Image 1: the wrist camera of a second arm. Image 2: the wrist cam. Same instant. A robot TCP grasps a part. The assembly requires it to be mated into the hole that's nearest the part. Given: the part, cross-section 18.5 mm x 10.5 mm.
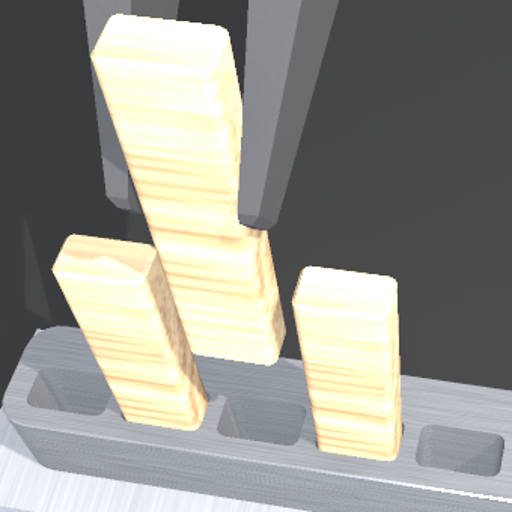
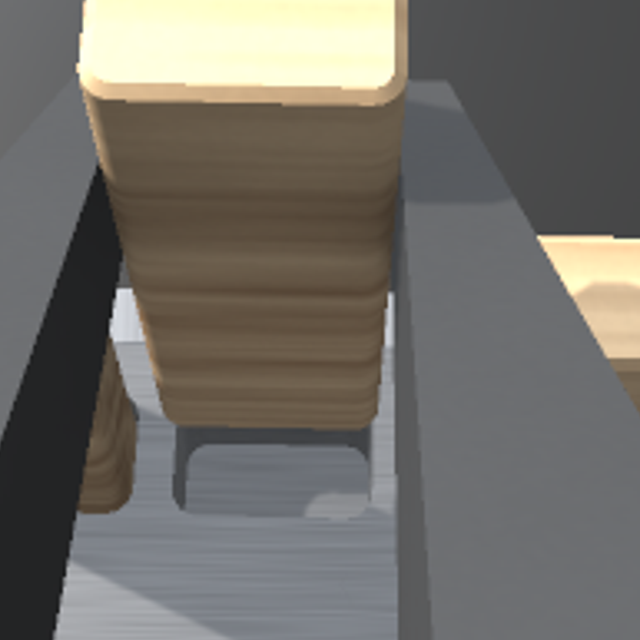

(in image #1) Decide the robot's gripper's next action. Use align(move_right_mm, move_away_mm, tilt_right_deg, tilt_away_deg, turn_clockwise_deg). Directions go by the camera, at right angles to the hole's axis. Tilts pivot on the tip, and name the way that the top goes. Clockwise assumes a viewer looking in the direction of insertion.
align(0.3, 0.0, 0, 0, 0)
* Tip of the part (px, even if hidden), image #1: [238, 341]
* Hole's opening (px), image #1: [261, 420]
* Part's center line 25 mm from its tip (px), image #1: [215, 255]
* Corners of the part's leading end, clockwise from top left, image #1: [205, 318], [284, 330], [273, 365], [193, 353]
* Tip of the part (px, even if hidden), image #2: [272, 367]
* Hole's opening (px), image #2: [273, 455]
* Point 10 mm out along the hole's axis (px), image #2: [271, 427]
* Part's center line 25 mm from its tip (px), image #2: [264, 269]
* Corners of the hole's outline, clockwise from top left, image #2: [178, 393], [373, 397], [371, 518], [170, 514]
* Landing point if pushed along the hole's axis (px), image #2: [277, 454]
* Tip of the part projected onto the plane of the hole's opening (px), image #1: [260, 420]
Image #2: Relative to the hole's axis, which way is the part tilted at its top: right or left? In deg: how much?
0°
